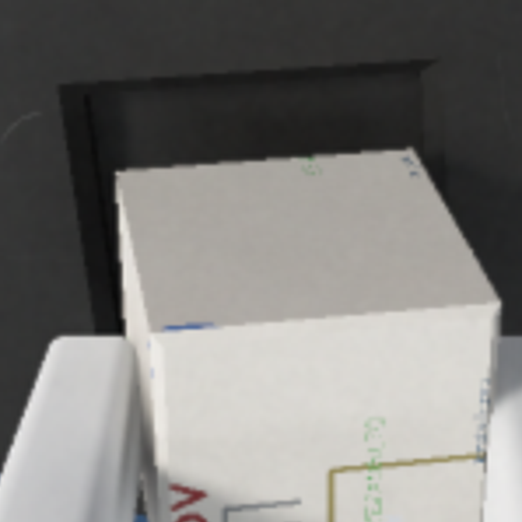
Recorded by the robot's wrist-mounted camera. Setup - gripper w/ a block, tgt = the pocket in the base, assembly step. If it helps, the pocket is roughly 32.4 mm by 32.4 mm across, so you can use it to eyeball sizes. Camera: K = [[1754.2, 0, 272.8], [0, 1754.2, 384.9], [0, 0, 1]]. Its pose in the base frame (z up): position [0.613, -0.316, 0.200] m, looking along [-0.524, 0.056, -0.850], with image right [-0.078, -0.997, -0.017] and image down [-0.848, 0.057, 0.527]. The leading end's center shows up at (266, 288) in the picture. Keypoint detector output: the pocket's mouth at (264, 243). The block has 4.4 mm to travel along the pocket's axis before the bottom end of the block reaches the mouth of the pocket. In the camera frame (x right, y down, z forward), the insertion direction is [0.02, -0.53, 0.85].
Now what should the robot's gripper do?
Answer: Tilt the block's back end 10° left, pivoting on its leading end. Roll it 4° counterclockwise, as seen from its back end. Shift the block 2.7 mm closer to the camera. Then guide it straight in.
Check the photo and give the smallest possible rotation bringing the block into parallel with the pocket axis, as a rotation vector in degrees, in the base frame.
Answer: [-10, 0, 0]
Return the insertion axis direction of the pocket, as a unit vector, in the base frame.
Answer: [0.00, 0.00, -1.00]
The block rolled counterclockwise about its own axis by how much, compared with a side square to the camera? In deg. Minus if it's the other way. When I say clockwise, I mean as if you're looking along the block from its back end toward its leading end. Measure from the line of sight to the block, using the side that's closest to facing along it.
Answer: -16
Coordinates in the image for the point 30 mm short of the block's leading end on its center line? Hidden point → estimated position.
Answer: (322, 453)
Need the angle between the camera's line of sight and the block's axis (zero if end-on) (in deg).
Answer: 29°
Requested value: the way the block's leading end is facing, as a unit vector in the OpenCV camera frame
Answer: [-0.16, -0.51, 0.85]
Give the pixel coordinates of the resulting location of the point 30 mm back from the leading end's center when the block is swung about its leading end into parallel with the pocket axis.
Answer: (259, 460)
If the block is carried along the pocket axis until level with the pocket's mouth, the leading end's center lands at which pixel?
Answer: (267, 267)
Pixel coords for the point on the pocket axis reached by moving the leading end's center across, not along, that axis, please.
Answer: (263, 264)
